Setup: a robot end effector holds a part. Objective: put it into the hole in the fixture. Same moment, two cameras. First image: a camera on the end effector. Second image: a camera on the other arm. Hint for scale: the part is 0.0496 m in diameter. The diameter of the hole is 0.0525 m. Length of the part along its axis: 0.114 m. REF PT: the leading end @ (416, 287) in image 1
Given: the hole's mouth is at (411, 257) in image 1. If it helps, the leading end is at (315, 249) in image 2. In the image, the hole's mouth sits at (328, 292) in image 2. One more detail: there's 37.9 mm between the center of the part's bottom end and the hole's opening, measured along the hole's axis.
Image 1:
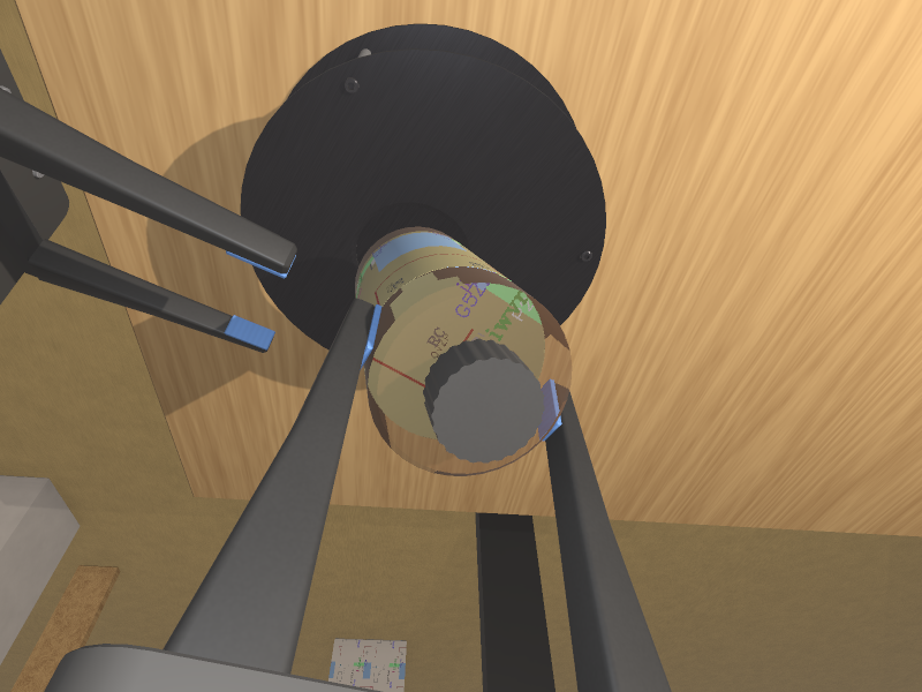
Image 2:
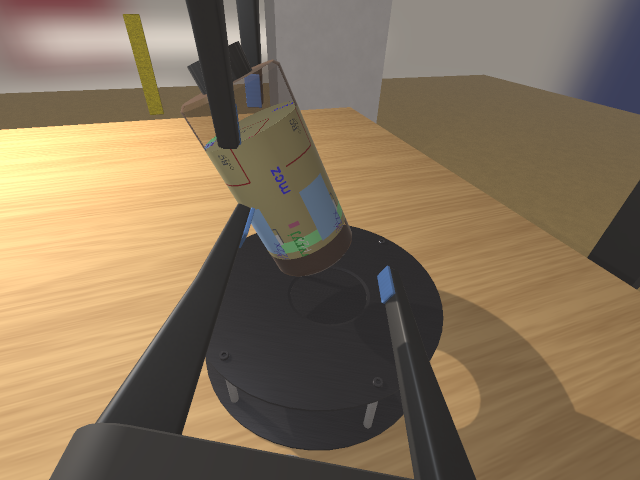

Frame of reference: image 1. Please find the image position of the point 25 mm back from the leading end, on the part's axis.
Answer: (425, 303)
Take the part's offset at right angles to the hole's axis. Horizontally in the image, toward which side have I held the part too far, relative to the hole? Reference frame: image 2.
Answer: The left.
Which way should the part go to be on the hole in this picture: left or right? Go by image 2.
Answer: right
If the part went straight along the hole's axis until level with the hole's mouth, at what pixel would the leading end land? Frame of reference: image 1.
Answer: (420, 240)
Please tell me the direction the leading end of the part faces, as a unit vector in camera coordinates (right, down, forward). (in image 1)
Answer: [-0.21, -0.33, 0.92]
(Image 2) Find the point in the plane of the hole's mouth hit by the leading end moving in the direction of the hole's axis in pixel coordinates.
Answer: (314, 292)
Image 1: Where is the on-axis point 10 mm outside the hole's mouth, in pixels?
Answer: (410, 269)
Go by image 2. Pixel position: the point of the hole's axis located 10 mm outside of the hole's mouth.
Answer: (329, 282)
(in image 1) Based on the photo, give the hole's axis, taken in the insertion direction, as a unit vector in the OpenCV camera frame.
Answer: [-0.02, -0.66, 0.75]
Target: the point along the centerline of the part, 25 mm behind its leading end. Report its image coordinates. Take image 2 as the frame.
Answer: (298, 217)
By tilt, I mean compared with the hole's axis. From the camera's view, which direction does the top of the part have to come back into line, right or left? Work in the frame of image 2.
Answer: Right
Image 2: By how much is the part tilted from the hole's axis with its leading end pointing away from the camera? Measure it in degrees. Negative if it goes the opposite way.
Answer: 0
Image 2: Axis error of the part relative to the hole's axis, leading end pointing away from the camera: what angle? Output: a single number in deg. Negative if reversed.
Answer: 0
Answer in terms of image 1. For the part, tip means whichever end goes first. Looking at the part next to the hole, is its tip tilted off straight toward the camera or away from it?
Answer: Its tip is tilted off away from the camera.
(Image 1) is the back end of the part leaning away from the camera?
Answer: no
